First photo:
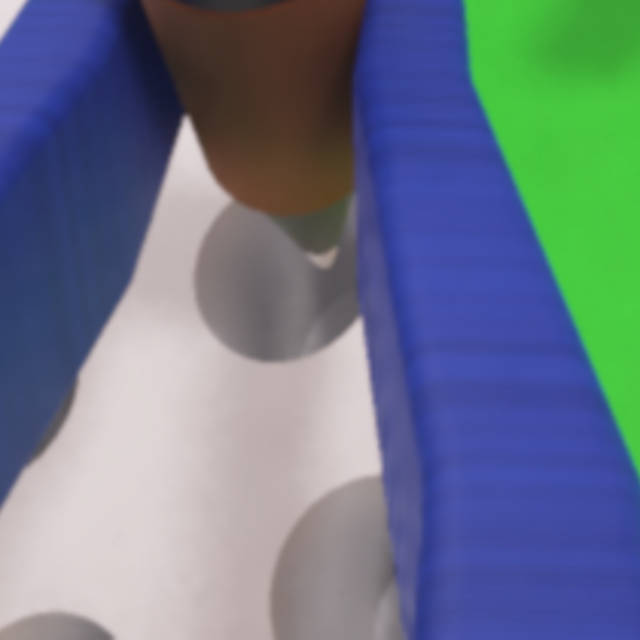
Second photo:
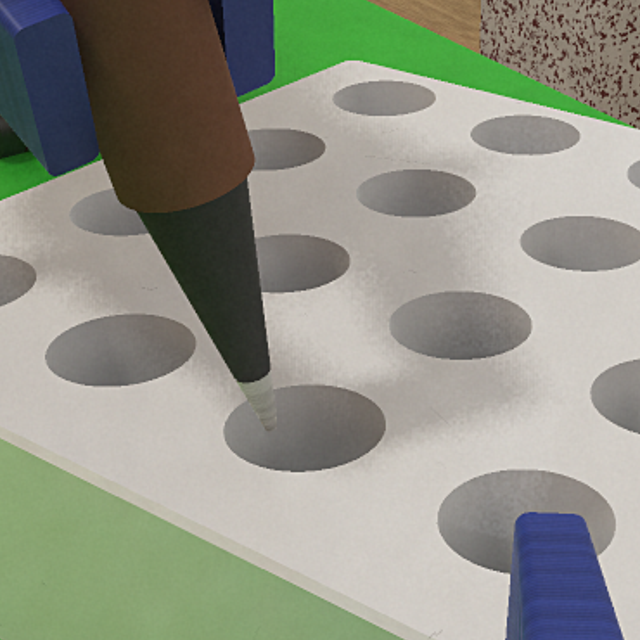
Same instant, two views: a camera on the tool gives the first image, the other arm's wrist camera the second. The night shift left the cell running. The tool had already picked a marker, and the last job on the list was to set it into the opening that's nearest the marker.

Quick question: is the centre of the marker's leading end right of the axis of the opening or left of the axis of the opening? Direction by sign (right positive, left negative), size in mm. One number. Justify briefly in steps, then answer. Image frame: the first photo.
Leading end at [325, 261], opening at [287, 264]
Gap along the axis ≈ 1.4 mm
Pushed straight in, it lands at [328, 264]
Its miss has a component of 41.6 px right
Scale that way ≈ 7.99 px/mm
Offset = 41.6 / 7.99 = 5.2 mm
Answer: 5.2

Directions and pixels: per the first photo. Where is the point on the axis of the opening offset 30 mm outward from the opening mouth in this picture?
[200, 172]

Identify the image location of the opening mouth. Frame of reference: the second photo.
[305, 426]

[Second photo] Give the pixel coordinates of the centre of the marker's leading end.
[271, 427]

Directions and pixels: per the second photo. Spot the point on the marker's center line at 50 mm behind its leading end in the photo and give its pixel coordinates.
[161, 105]

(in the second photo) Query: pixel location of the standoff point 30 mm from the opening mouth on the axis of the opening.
[291, 234]

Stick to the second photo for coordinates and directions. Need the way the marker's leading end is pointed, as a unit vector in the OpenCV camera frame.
[0.17, 0.73, 0.66]

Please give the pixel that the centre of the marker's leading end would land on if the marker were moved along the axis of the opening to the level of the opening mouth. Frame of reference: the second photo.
[272, 435]
